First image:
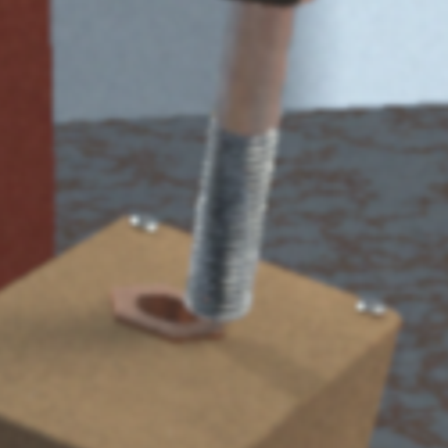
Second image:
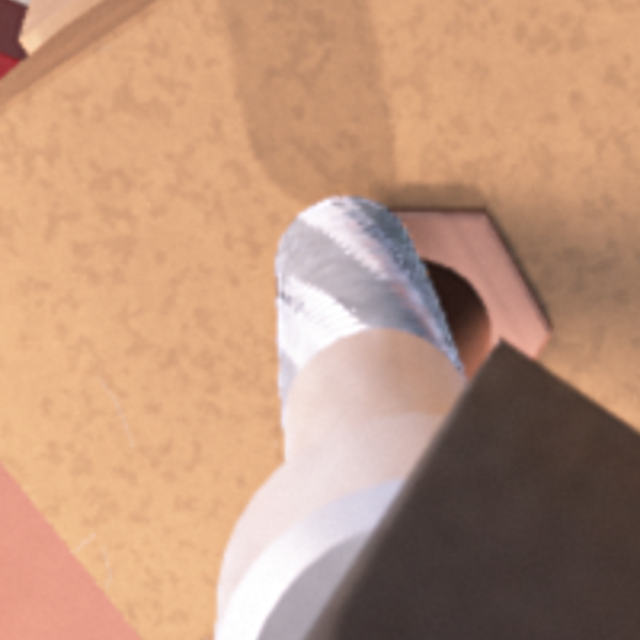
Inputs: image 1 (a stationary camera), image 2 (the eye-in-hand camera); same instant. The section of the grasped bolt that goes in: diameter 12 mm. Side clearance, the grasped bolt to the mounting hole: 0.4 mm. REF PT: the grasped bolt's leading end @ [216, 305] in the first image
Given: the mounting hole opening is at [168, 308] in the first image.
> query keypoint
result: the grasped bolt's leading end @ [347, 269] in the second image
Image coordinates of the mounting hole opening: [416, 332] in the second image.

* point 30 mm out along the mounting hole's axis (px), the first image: [203, 156]
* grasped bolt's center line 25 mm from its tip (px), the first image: [234, 187]
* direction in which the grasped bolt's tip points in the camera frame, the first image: [-0.07, 0.87, 0.49]
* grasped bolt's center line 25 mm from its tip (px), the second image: [365, 356]
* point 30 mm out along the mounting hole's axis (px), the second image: [377, 492]
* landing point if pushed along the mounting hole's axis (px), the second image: [352, 255]
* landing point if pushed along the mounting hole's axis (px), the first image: [212, 322]

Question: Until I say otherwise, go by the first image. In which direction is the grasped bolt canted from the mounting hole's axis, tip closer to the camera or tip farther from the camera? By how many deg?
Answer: 11 degrees farther

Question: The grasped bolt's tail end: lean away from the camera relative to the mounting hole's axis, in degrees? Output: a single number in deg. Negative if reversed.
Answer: -11

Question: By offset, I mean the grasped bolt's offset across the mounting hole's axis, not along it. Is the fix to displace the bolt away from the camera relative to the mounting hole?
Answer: Yes

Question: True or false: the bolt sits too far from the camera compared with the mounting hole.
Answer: False

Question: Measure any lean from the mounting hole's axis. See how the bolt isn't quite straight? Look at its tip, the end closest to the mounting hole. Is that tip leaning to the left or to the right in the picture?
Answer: Right

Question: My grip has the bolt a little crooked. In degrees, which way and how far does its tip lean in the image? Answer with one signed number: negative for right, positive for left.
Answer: -4°

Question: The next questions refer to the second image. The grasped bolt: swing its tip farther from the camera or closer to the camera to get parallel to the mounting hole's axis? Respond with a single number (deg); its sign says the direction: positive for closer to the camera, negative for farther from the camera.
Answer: 9

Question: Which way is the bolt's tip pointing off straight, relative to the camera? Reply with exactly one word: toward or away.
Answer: away

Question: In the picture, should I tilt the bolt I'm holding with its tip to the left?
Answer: No

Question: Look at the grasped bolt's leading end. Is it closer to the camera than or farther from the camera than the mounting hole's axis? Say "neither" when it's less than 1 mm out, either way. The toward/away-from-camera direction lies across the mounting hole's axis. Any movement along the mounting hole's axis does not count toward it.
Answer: closer

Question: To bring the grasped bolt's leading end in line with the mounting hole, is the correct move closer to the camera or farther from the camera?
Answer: farther
